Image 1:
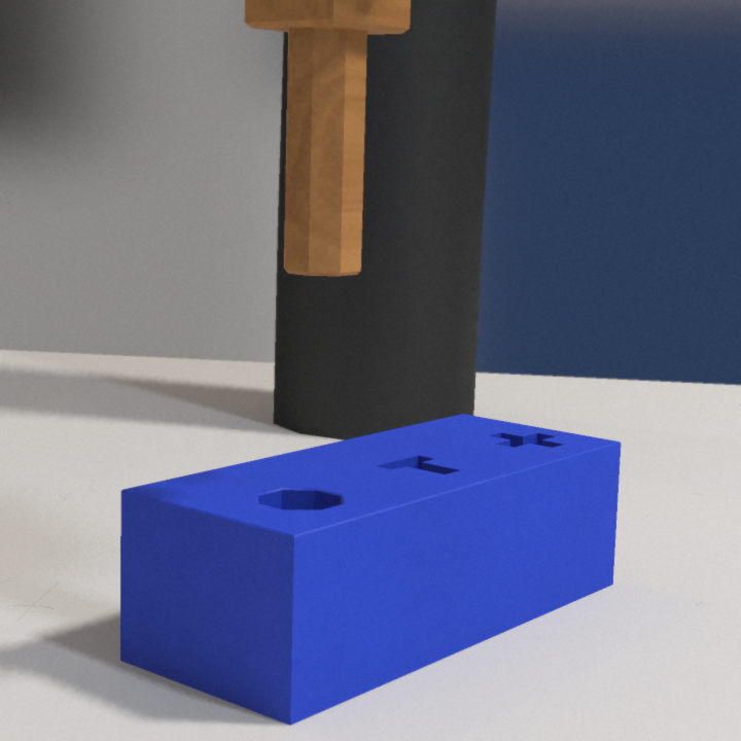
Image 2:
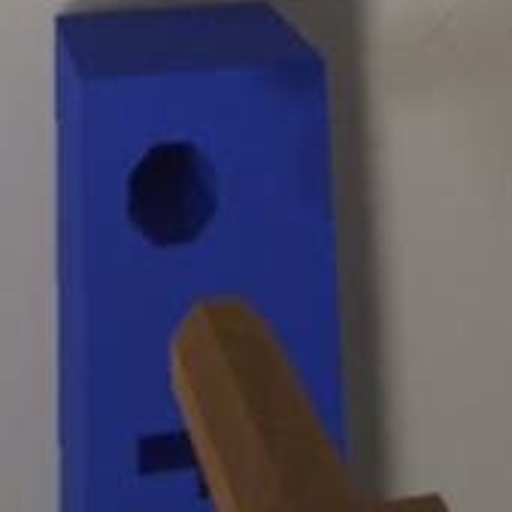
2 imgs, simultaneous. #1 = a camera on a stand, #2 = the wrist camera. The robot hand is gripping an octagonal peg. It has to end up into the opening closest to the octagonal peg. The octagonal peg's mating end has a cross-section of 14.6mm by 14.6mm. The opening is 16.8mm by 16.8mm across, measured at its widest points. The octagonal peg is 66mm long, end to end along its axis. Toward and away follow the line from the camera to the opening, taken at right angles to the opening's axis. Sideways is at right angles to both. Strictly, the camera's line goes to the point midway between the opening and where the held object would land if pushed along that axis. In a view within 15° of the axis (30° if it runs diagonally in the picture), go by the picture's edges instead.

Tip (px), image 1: (322, 272)
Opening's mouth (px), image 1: (300, 498)
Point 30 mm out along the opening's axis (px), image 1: (303, 351)
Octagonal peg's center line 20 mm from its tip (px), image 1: (324, 168)
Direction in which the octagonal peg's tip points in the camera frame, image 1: [-0.03, 0.99, 0.16]
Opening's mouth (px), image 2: (174, 193)
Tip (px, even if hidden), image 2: (219, 351)
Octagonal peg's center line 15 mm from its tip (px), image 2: (251, 422)
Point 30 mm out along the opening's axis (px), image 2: (218, 284)
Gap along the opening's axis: 0.0459 m
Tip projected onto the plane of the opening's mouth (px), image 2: (151, 196)
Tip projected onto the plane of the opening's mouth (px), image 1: (316, 502)
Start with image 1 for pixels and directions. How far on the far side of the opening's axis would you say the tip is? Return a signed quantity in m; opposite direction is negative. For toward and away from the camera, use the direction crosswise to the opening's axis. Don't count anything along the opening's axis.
-0.0028
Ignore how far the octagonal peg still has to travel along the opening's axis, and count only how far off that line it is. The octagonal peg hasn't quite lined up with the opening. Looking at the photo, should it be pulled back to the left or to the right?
It should be pulled back to the left.
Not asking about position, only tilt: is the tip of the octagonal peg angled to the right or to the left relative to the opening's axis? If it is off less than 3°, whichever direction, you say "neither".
neither
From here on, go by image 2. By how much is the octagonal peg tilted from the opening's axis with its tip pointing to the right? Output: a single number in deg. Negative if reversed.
0.0
